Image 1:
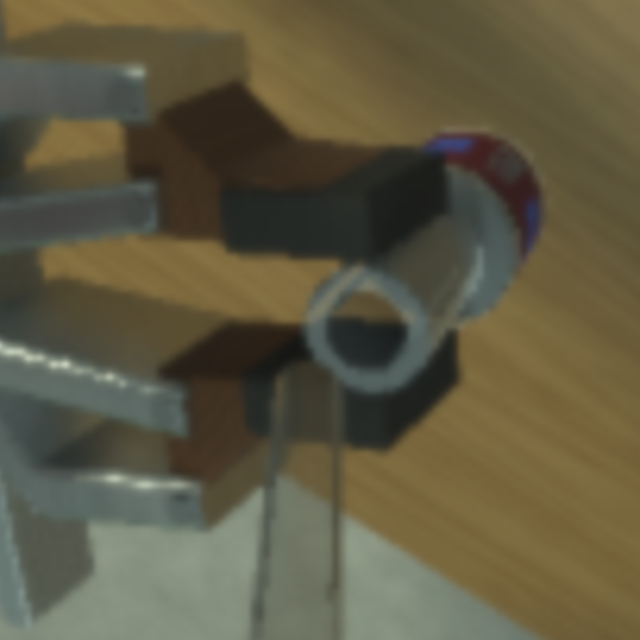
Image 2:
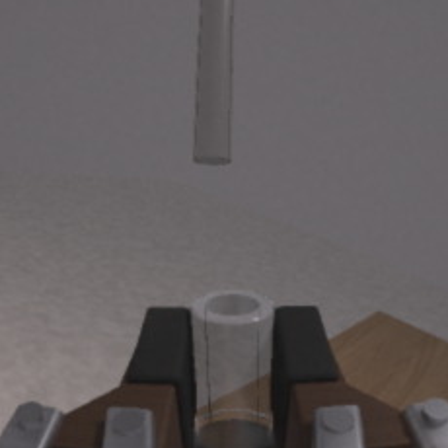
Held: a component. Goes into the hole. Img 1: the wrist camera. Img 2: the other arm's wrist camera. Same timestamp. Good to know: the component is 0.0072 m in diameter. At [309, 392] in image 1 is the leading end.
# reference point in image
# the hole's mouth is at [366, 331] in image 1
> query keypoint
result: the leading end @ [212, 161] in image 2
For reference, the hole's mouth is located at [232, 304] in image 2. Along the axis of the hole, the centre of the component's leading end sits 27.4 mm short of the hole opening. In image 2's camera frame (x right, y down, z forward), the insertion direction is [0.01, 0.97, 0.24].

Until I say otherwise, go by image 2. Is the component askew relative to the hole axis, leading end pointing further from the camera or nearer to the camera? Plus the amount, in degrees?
17° nearer

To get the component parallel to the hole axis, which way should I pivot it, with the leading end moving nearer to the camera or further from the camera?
further
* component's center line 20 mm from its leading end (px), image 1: [304, 480]
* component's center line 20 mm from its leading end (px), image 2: [215, 62]

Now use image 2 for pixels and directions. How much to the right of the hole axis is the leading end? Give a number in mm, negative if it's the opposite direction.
-3.3

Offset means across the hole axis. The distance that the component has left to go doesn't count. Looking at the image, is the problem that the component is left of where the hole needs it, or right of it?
It's left of it.
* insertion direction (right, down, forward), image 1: [0.33, -0.43, 0.84]
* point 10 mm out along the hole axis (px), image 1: [341, 361]
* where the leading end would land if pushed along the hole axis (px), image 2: [215, 300]
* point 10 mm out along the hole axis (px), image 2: [231, 255]
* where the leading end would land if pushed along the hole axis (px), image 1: [380, 306]

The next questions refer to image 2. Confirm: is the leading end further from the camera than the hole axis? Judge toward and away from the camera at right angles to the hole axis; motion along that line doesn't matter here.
yes

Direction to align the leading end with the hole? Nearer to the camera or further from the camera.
nearer
